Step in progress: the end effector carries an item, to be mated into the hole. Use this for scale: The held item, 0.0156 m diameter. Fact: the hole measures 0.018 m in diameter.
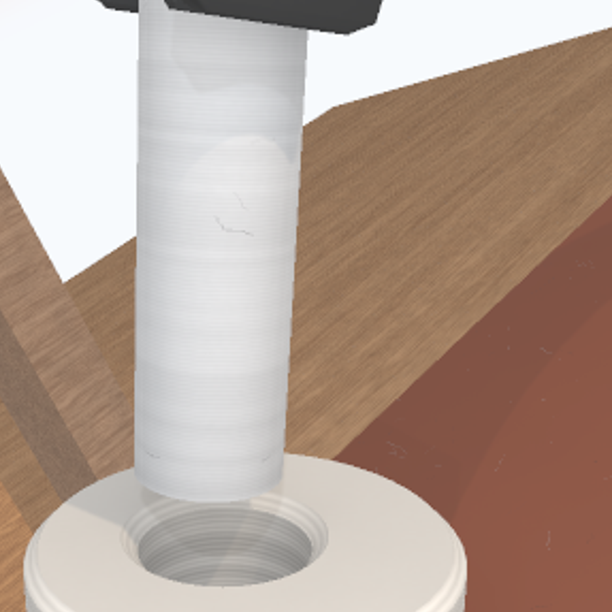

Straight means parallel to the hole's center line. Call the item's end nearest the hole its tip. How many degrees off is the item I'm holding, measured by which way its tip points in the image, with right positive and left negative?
-2°
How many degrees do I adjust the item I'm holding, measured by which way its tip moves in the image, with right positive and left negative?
2°
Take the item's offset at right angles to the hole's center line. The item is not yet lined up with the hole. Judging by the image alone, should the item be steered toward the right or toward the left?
Toward the right
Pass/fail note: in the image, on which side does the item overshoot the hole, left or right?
Left
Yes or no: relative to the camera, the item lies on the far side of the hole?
Yes
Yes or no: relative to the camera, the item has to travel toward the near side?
Yes
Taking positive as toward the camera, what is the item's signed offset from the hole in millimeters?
-4.3 mm
